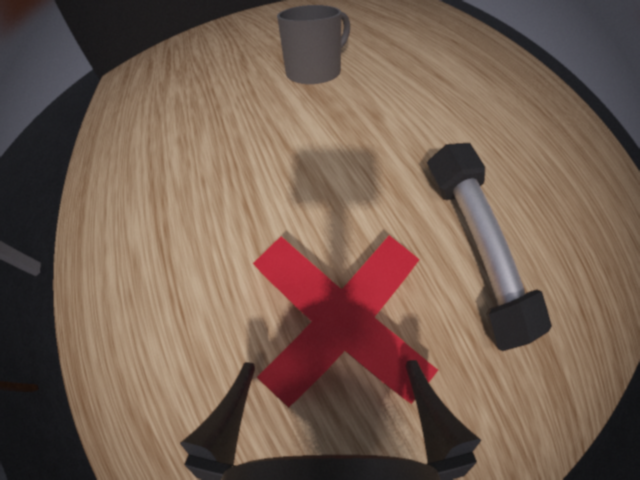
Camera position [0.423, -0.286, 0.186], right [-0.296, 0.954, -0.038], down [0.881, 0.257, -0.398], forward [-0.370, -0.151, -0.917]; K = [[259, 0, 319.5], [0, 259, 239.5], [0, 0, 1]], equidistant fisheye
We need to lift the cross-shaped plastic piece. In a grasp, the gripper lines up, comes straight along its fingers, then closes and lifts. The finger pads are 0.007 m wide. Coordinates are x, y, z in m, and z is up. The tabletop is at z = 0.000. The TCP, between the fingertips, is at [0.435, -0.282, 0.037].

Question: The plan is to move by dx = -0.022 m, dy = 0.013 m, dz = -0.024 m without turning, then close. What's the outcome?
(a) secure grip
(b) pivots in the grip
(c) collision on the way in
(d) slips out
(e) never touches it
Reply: c

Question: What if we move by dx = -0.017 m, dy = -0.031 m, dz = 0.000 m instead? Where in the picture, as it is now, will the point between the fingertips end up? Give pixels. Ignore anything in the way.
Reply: [287, 324]

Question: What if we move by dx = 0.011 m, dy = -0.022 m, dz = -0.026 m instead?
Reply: [293, 371]
